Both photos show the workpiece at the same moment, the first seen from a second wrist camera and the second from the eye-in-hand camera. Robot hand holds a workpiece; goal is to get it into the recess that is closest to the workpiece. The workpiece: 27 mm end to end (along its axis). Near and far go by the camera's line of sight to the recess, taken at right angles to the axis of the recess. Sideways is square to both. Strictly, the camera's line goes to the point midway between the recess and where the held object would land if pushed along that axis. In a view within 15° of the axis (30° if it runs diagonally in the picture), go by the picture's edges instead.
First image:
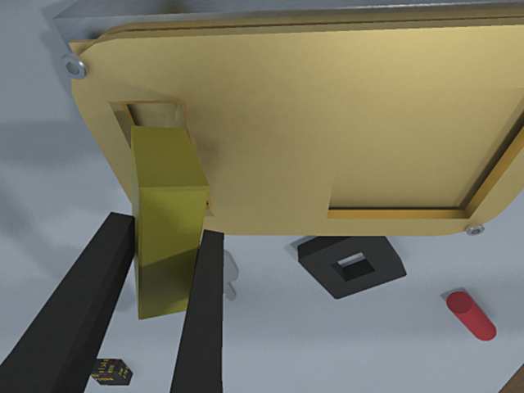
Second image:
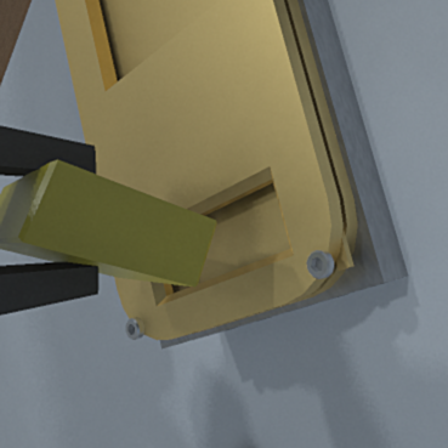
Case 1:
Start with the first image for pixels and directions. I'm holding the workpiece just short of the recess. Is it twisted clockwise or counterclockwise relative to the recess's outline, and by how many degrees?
Clockwise, 18 degrees.
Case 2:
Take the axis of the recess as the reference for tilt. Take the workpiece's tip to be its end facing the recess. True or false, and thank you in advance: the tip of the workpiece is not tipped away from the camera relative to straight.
False
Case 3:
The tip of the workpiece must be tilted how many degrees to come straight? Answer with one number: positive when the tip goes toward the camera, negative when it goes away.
+18°
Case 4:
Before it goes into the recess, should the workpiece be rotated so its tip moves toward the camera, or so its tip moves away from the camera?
It should be rotated so its tip moves toward the camera.
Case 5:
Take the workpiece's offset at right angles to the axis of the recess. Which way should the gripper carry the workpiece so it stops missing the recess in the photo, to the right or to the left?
It should carry it to the right.
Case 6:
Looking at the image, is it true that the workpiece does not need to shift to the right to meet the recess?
No
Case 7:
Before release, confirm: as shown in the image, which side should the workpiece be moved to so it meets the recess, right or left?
Right
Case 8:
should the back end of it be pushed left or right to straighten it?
left
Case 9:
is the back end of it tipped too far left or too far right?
right
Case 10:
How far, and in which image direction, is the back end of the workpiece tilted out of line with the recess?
17° to the right
